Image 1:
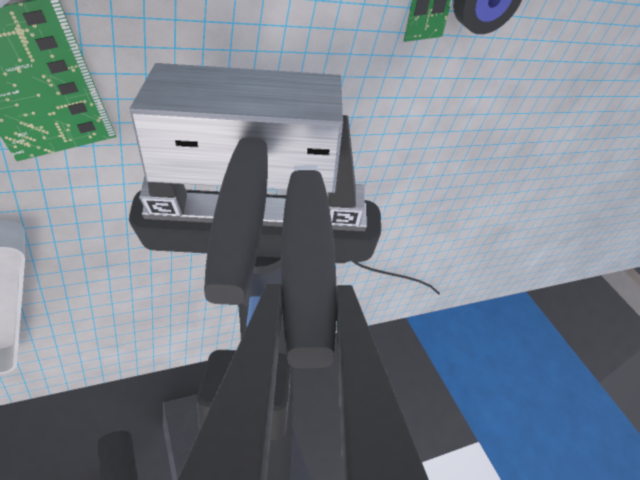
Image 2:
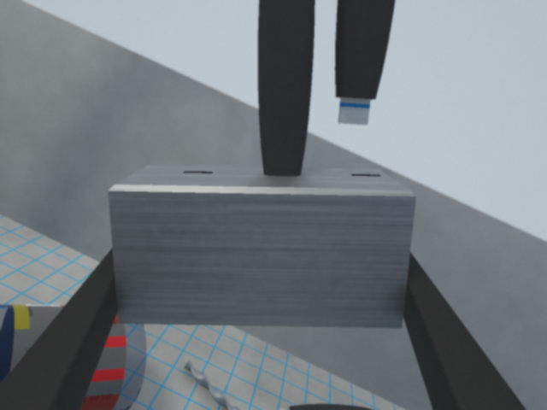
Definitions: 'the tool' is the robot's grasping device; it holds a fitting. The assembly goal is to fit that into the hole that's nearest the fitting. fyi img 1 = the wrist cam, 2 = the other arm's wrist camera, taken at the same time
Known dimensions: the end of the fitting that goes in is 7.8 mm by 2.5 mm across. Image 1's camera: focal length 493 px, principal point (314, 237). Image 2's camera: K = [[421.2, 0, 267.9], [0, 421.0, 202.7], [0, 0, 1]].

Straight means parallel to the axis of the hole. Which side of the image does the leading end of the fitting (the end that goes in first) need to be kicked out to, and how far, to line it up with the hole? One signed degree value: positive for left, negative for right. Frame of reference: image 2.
-2°
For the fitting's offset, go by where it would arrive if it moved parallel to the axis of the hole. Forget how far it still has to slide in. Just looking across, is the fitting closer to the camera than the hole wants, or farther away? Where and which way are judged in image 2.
farther away
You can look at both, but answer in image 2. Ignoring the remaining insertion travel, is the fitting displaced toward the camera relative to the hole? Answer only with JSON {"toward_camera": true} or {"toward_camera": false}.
{"toward_camera": false}
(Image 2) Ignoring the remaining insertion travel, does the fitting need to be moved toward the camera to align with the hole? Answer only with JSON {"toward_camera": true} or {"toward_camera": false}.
{"toward_camera": true}
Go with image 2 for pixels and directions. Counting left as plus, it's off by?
4.6 mm
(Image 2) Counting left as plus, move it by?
-4.6 mm
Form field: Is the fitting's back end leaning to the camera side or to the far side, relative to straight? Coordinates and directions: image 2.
The back end leans 2° to the far side.
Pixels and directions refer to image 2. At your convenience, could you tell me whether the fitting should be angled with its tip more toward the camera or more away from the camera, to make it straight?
Away
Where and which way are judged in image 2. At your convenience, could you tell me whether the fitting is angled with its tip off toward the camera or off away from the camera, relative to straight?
Toward
